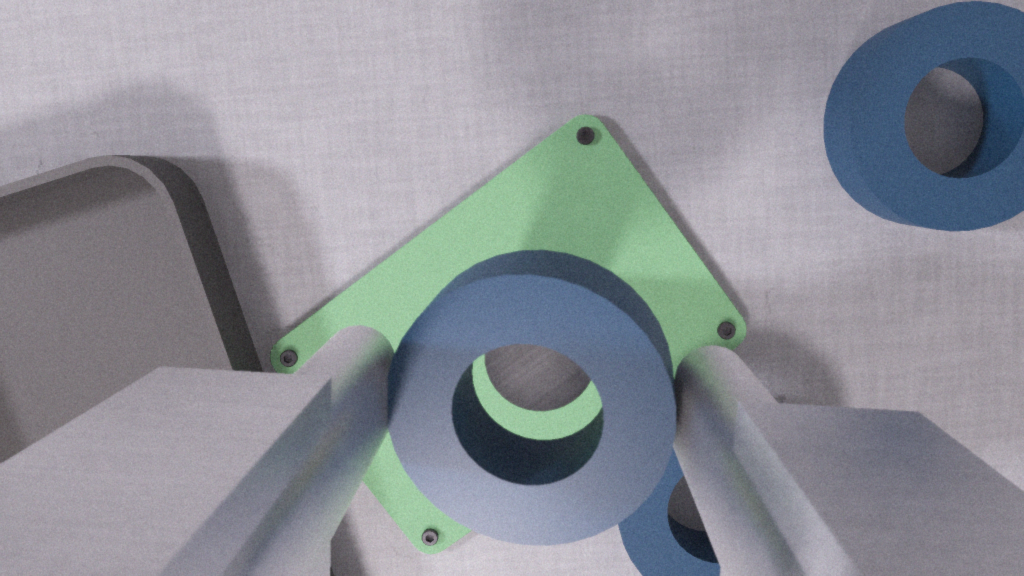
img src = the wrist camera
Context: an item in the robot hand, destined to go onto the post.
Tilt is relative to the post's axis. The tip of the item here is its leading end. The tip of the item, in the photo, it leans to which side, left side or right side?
right
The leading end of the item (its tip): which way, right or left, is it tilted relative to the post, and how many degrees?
Right, 7°
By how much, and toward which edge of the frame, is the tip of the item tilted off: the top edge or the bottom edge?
7° toward the top edge
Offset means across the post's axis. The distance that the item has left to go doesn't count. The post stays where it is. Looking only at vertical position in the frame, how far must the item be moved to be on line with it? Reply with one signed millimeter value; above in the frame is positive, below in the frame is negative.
+2.9 mm
